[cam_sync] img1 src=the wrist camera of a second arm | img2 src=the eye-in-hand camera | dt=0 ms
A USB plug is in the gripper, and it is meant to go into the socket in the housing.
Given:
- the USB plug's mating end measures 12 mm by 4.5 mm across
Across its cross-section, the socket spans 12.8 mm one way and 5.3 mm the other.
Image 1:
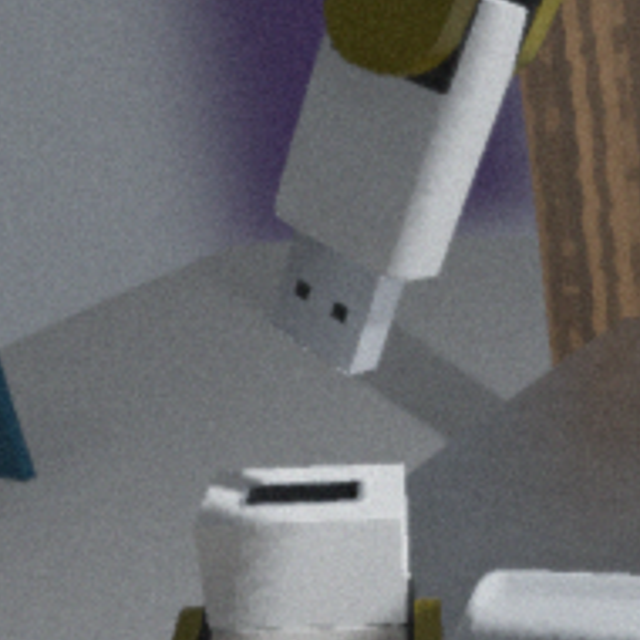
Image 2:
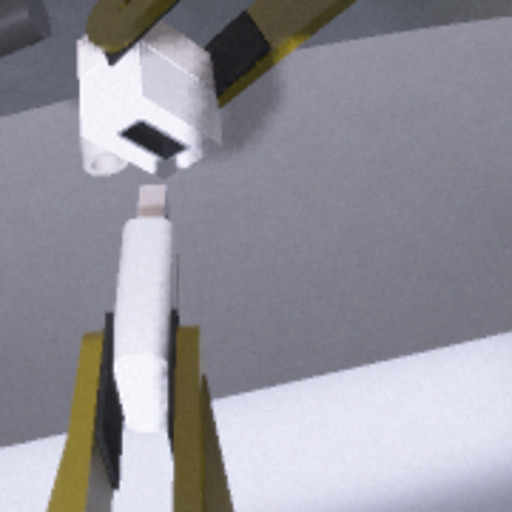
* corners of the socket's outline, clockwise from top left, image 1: (250, 486), (360, 481), (357, 500), (243, 505)
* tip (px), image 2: (156, 211)
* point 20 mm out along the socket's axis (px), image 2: (163, 234)
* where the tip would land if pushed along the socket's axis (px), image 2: (148, 128)
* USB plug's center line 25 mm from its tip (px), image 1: (391, 122)
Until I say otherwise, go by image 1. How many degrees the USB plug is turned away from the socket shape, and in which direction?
37° clockwise
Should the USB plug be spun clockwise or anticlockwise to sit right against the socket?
anticlockwise
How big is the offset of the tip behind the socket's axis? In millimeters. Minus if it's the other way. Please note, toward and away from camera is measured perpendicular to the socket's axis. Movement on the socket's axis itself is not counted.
-2.3
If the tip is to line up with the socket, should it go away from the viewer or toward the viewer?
away
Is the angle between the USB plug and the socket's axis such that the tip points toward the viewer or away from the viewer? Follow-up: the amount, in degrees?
away, 11 degrees
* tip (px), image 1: (321, 346)
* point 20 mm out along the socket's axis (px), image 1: (288, 322)
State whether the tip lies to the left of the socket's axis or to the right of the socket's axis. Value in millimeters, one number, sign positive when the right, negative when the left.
+3.3
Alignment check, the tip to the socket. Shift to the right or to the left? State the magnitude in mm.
left, 3.3 mm
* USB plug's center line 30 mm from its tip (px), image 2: (148, 343)
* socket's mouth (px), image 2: (153, 140)
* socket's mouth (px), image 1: (302, 493)
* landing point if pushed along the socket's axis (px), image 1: (332, 498)
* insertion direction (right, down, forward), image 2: [-0.15, -0.93, 0.34]
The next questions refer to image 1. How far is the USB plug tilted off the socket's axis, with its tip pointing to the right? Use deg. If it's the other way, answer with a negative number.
-18
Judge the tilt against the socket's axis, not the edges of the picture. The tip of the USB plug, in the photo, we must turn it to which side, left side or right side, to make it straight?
right
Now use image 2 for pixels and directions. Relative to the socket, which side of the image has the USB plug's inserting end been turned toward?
Right
